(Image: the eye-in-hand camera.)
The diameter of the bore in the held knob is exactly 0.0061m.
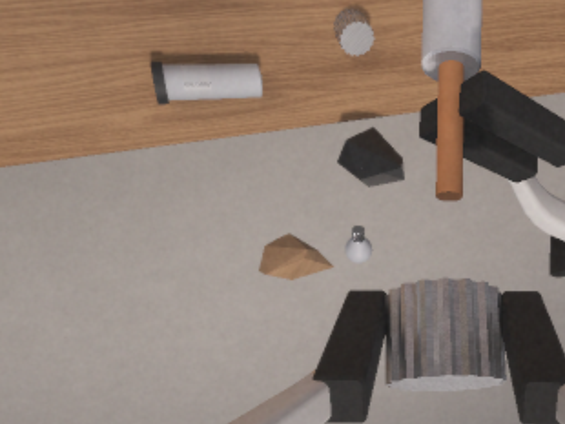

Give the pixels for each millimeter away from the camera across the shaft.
1.7
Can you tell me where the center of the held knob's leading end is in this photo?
(442, 295)
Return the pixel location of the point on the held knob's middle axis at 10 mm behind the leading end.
(444, 344)
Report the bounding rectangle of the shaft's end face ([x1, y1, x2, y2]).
[435, 191, 462, 201]
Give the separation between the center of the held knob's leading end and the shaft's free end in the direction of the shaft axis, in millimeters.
22.7
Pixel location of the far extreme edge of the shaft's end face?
(449, 201)
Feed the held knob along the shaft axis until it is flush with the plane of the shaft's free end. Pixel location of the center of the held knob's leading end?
(444, 190)
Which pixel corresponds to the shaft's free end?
(449, 196)
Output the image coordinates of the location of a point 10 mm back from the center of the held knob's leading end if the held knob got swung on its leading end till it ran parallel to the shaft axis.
(441, 344)
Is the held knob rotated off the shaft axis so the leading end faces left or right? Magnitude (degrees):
3.0 deg left
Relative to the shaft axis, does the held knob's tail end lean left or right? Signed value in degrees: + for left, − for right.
-3.0
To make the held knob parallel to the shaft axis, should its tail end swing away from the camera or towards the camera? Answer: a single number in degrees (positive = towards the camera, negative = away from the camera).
-4.8
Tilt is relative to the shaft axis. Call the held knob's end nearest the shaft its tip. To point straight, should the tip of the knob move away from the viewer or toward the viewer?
toward
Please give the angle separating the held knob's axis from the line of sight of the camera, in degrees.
73.6
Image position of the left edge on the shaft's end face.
(435, 196)
